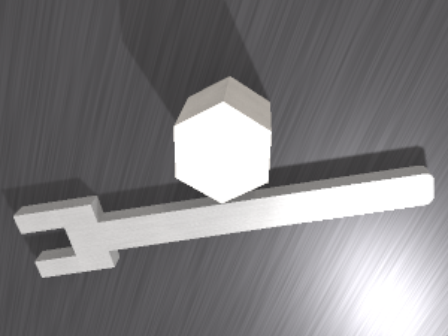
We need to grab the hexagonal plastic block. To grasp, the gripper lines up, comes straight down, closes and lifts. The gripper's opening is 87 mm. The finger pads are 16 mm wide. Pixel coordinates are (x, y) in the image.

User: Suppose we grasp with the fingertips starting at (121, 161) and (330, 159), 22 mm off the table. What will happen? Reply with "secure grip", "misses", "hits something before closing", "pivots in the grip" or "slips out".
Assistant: secure grip
